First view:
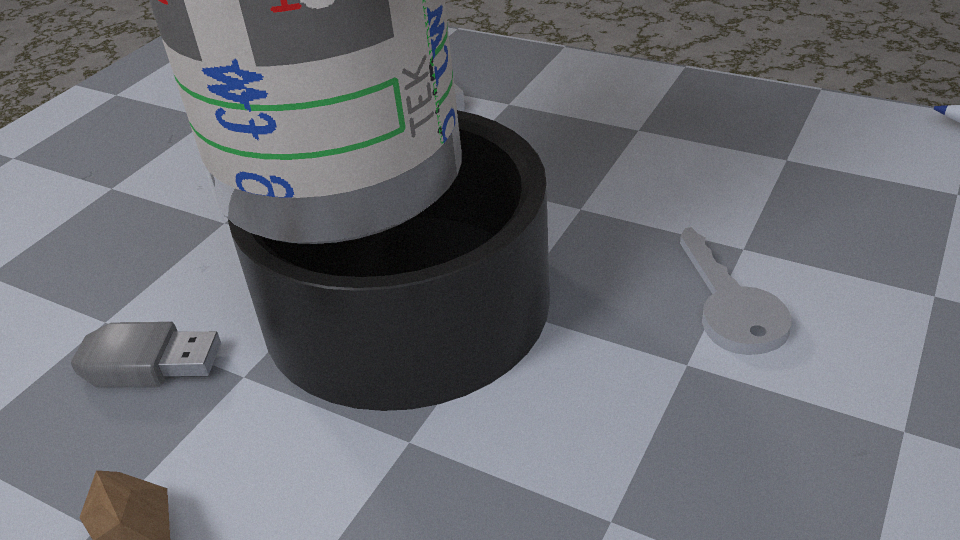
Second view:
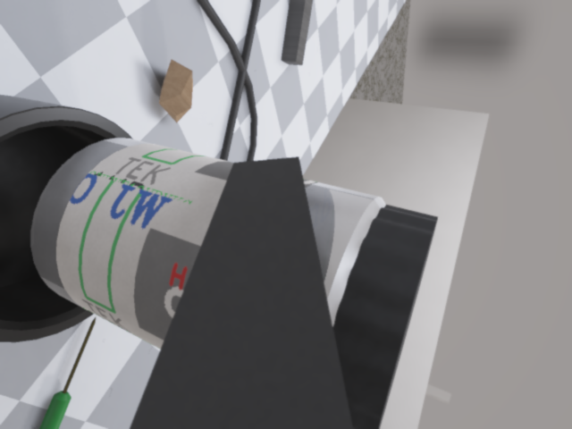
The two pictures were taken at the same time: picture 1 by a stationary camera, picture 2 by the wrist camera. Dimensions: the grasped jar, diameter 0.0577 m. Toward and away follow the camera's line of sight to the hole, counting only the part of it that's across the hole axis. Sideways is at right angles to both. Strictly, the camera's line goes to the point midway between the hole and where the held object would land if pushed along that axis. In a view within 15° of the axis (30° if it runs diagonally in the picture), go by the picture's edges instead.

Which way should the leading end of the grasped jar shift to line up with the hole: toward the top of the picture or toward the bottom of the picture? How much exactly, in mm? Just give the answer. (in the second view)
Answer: down, 7.6 mm
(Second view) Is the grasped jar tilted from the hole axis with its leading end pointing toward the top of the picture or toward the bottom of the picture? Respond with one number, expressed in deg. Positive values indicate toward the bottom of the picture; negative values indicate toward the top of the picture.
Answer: 0
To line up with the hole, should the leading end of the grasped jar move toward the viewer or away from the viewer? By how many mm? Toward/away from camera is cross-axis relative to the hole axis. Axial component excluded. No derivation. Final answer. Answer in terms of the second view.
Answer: toward, 8.5 mm
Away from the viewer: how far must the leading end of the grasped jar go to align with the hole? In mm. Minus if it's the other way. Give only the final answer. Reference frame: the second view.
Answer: -8.5
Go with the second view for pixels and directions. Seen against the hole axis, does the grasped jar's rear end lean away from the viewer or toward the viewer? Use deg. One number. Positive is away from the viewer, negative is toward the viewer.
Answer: 1
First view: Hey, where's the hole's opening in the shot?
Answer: (387, 185)
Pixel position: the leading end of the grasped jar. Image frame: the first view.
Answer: (340, 173)
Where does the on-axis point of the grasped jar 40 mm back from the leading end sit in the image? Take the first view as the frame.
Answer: (304, 10)
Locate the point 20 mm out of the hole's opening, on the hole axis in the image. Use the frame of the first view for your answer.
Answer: (375, 113)
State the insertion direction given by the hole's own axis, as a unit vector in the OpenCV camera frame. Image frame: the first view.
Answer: [0.07, 0.77, 0.64]
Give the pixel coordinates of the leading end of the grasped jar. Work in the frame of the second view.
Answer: (114, 219)
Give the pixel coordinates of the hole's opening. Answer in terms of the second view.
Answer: (68, 226)
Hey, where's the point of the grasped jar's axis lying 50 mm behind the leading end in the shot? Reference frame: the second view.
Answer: (233, 263)
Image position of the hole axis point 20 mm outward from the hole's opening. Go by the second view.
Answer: (109, 243)
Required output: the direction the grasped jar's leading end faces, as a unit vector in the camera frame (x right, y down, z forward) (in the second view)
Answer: [-0.88, -0.24, 0.40]
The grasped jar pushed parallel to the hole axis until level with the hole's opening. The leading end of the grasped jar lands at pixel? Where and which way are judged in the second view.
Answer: (98, 214)
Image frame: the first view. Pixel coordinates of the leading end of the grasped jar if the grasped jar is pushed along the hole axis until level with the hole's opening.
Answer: (346, 202)
